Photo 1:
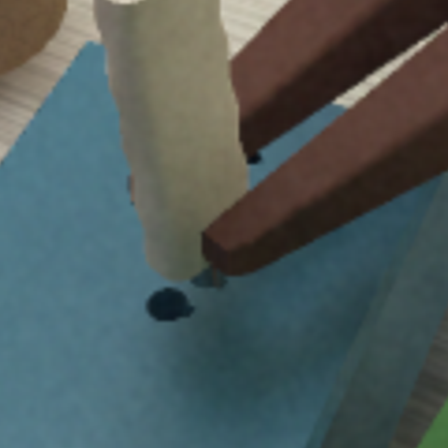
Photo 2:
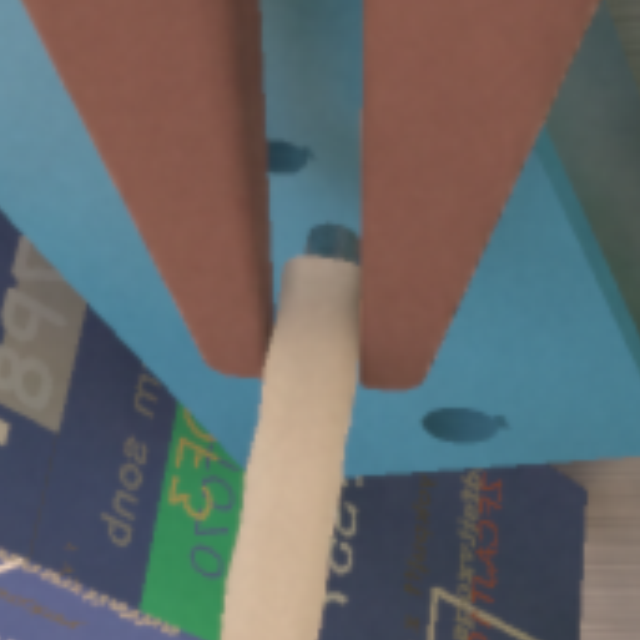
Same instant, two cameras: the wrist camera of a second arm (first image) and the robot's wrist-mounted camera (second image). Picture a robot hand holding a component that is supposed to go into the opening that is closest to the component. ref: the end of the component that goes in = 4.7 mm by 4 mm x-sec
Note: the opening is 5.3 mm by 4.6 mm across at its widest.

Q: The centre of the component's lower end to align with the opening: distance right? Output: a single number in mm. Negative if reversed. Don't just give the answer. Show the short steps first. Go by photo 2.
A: Tip at (333, 237), opening at (278, 157)
Gap along the axis ≈ 8.2 mm
Pushed straight in, it lands at (345, 152)
Its miss has a component of 65.9 px right
Scale that way ≈ 12.51 px/mm
Offset = 65.9 / 12.51 = 5.3 mm
Final answer: -5.3

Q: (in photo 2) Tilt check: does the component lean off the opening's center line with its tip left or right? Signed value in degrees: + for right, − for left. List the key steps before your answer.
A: Tip at (333, 237)
30 mm back along its center line: (274, 603)
If it were straight, that would be at (282, 599)
The difference has a component of 7.2 px left
At about 14.53 px/mm, that's 7.2 / 14.53 = 0.5 mm
Its tail end leans asin(0.5 / 30) = 1° that way, so its tip points right
Final answer: 1

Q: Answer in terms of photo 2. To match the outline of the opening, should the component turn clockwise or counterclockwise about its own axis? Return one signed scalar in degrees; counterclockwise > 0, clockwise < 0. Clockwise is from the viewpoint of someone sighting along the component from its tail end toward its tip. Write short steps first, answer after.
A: Across its tip, its midline runs from (303, 232) to (363, 241)
Matched to the opening, that would run from (306, 240) to (361, 234)
So it's rolled about 26° clockwise
Final answer: 26

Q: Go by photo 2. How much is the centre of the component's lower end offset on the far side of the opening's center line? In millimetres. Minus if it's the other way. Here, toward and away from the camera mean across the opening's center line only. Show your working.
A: Photo 2: tip at (333, 237), opening at (278, 157)
Photo 1: tip at (207, 273), opening at (167, 304)
Let g be the gap along the axis, d the offset away from photo 2's camera, and s the offset to the right in photo 2
s ≈ 5.3 mm
In photo 2 it looks 5.3 mm out along the axis: 0.81 g + 0.59 d - 0.01 s = 5.3
In photo 1 it looks 4.5 mm across the axis (right is positive): -0.86 d + 0.51 s = 4.5
Solving: g = 8.1 mm, d = -2.1 mm
Final answer: -2.1

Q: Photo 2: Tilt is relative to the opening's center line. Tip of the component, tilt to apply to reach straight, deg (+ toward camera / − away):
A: -2°
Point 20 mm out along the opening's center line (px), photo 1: (149, 176)
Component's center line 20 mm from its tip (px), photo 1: (182, 139)
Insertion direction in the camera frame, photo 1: [0.10, 0.78, 0.62]
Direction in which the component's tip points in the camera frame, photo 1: [0.14, 0.77, 0.62]
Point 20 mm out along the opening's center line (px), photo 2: (243, 372)
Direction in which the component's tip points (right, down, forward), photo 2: [0.14, -0.88, 0.45]
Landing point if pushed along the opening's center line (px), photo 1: (213, 324)
